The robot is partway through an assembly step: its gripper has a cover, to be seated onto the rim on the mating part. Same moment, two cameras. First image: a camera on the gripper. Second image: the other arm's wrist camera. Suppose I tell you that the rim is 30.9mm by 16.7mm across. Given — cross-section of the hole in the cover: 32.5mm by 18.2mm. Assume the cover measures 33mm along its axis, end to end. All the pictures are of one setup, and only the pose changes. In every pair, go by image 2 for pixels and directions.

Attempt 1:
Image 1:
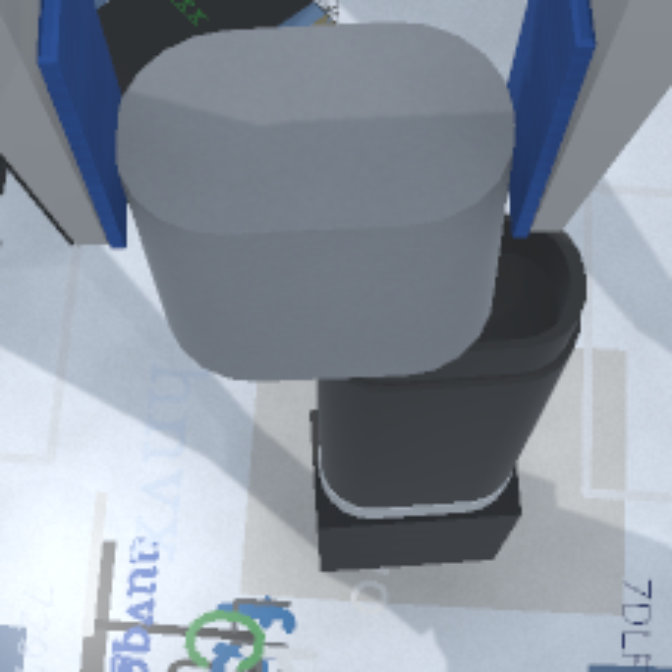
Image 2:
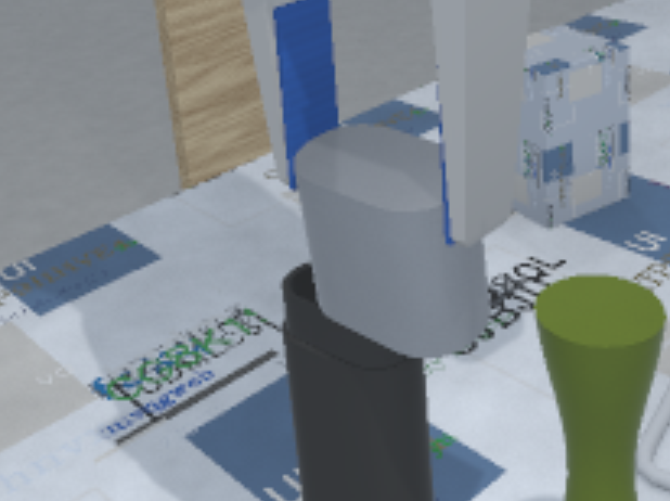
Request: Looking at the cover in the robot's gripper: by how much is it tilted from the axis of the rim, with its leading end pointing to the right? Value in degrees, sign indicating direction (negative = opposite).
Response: +3

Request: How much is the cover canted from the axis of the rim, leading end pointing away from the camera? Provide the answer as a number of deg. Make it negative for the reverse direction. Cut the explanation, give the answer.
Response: +6

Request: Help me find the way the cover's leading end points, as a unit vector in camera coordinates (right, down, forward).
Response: [0.14, 0.91, 0.40]

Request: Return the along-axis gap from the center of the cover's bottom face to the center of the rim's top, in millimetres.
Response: 1.7 mm

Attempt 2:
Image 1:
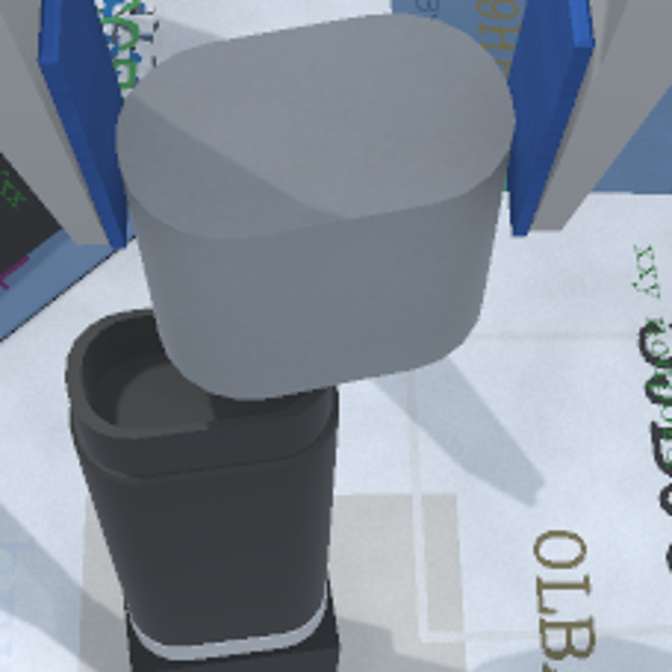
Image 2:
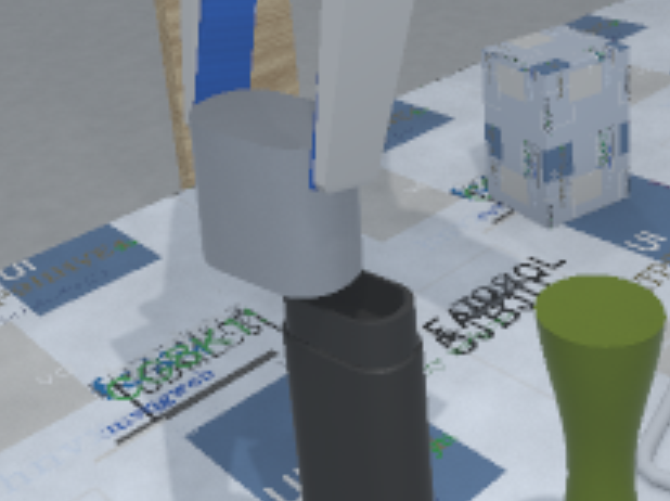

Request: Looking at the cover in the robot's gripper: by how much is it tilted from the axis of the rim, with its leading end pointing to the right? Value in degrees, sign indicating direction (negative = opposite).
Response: -2

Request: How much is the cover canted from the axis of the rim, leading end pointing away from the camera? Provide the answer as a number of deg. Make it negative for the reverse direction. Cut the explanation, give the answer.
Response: +1

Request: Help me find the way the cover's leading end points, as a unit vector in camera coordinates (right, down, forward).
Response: [0.05, 0.95, 0.31]

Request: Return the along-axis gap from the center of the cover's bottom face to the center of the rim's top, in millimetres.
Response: 5.2 mm

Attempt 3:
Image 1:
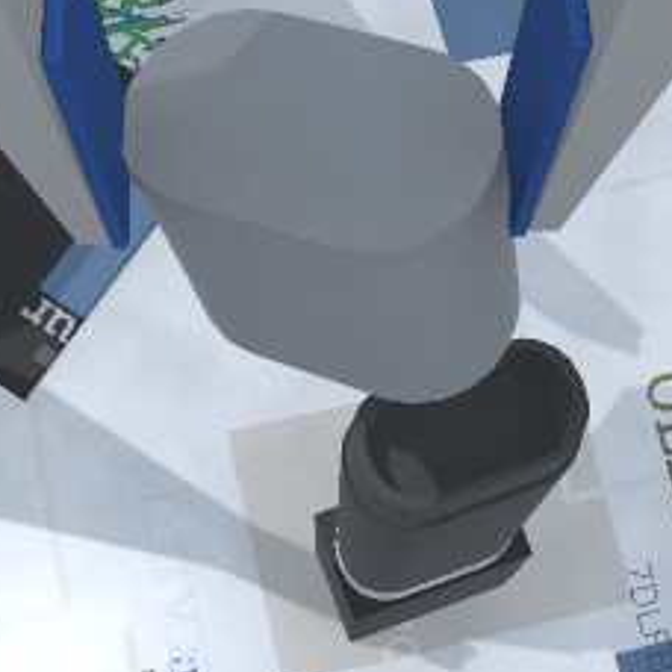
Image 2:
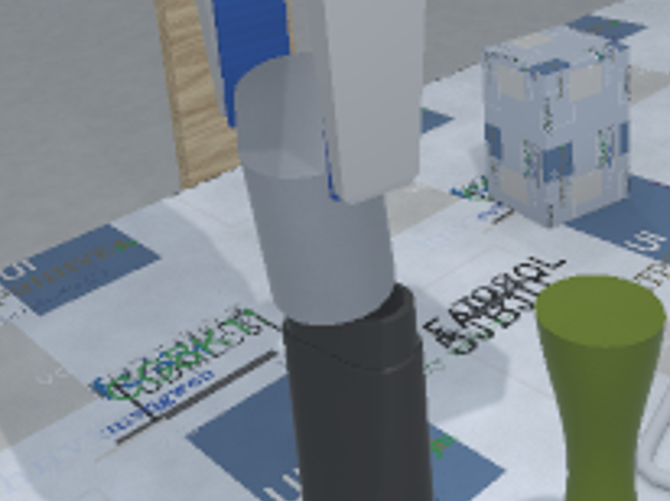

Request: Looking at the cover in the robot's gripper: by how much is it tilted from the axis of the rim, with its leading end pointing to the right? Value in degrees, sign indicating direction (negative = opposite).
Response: +4

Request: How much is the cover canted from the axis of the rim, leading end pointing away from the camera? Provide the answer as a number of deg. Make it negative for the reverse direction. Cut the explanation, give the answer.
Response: +13

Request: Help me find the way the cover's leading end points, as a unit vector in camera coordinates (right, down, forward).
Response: [0.14, 0.85, 0.51]

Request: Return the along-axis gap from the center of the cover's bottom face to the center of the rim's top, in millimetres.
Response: 19.9 mm

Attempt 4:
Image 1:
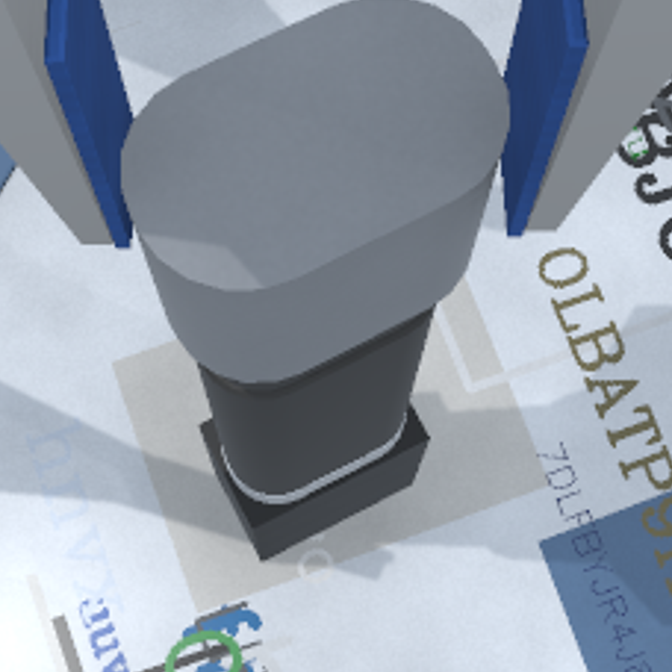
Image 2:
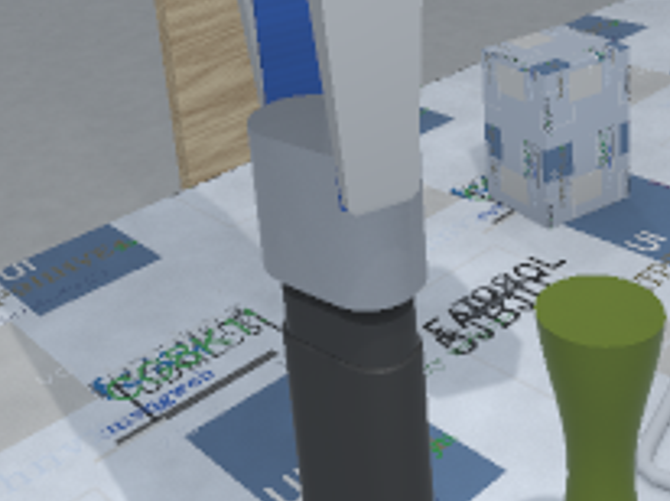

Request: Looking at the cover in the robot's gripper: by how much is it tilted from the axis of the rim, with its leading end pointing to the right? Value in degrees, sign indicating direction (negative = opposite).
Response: 0

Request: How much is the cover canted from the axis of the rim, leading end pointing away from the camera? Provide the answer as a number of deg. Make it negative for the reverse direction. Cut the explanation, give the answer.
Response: 0

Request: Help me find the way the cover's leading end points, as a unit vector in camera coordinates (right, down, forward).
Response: [0.08, 0.95, 0.31]

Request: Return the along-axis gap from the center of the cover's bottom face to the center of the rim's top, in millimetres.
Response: 5.2 mm

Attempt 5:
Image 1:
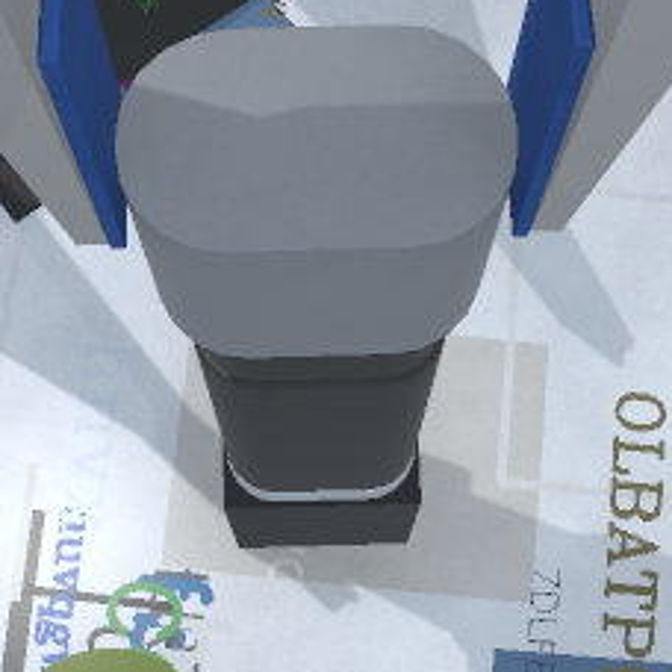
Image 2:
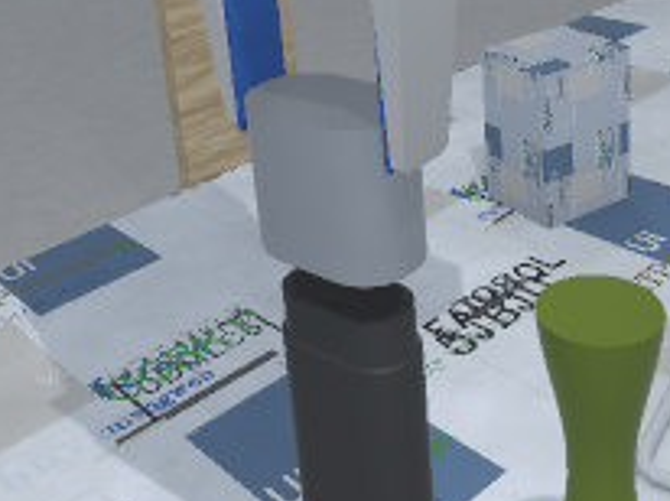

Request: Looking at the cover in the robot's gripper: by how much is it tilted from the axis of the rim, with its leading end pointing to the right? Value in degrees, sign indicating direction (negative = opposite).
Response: 0

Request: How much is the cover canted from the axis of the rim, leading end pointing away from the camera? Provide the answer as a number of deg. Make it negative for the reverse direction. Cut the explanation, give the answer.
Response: 0

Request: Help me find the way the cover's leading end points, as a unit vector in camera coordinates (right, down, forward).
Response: [0.09, 0.95, 0.30]

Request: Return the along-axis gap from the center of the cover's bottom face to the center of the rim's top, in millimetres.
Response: 10.4 mm

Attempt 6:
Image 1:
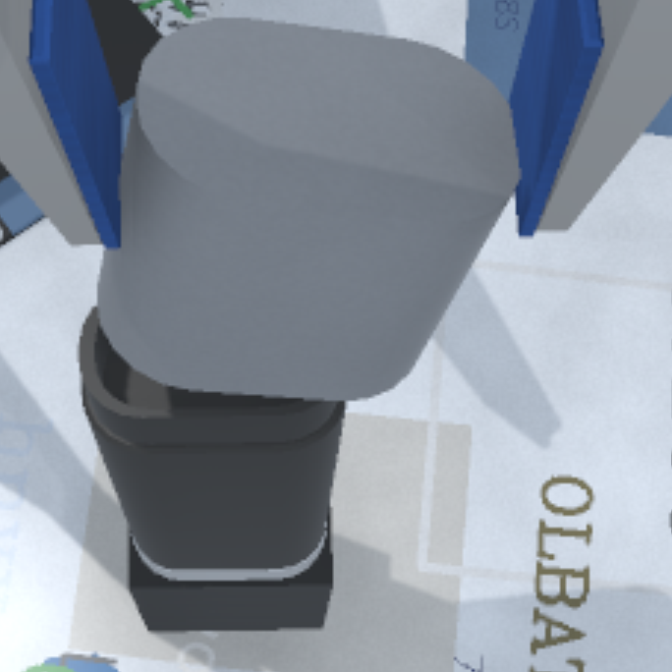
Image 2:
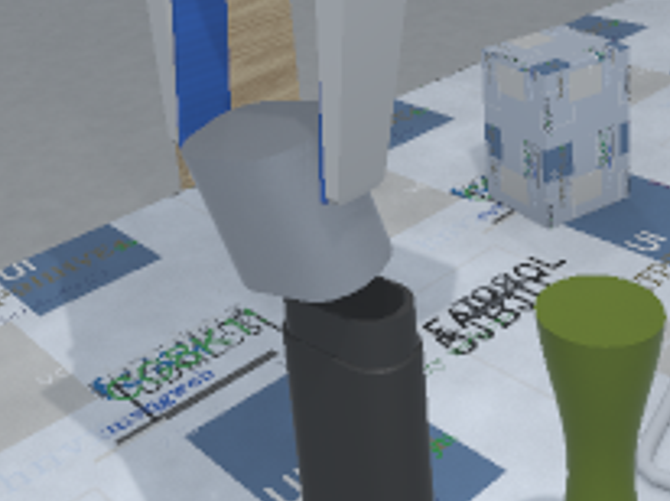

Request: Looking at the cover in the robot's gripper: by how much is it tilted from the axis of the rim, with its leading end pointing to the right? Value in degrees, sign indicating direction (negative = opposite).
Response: +16

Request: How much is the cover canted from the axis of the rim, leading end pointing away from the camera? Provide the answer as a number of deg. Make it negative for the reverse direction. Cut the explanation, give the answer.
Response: -1

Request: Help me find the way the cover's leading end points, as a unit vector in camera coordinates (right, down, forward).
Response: [0.36, 0.89, 0.28]

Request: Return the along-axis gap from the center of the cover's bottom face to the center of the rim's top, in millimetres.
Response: 5.8 mm
